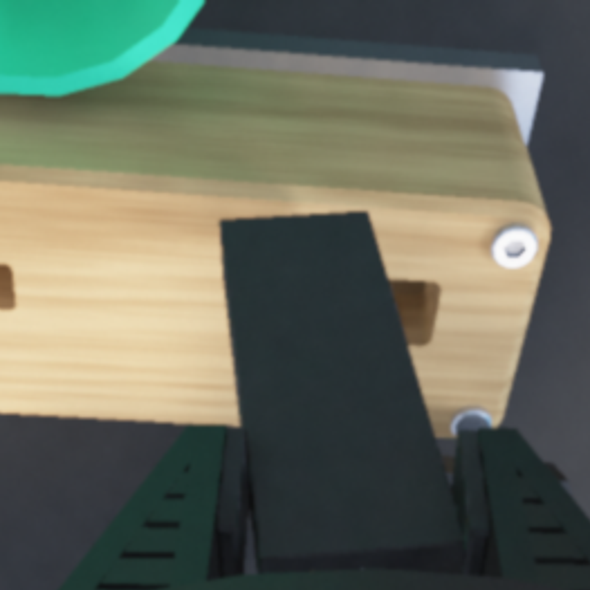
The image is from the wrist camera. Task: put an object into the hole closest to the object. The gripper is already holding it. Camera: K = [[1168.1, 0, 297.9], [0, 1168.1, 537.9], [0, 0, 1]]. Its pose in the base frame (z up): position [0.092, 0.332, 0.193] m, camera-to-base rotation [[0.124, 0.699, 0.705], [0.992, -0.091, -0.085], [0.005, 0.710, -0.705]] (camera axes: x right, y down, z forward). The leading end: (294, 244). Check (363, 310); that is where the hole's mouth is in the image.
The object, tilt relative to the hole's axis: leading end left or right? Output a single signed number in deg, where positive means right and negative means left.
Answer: -6
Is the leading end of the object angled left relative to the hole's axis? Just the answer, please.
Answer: Yes
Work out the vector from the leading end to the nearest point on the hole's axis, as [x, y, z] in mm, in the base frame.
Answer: [18.9, 8.0, 0.0]
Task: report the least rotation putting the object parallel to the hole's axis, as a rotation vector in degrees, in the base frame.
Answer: [6, -1, 0]
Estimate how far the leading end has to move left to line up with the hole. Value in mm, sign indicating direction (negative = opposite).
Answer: -9.2
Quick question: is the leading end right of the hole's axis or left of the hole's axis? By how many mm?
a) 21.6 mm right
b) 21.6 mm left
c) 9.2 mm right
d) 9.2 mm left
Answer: d
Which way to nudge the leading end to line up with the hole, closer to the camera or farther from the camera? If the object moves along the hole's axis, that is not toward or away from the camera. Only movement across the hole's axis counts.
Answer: Farther
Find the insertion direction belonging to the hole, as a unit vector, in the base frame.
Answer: [0.00, 0.00, -1.00]
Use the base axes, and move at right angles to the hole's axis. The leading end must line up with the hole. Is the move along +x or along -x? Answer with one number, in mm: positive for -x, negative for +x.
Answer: -18.9
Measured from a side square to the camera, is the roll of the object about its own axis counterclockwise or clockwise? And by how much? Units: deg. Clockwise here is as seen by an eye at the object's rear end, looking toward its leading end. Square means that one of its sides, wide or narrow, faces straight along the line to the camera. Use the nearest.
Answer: Clockwise, 10°
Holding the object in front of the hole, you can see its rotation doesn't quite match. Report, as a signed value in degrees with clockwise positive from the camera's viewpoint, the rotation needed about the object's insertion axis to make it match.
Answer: +5 degrees
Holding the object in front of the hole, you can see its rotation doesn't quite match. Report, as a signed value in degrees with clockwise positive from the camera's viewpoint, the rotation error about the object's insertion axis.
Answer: -5 degrees
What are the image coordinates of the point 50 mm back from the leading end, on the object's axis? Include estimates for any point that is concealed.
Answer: (346, 503)
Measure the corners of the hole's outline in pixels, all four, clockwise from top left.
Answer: (292, 272), (443, 282), (430, 346), (286, 337)
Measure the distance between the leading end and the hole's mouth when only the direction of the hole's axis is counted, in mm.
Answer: 10.7 mm
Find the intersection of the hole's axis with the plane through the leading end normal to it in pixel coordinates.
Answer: (366, 353)
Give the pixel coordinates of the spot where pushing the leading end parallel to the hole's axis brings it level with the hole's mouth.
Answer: (294, 202)
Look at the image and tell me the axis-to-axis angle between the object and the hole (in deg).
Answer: 6°
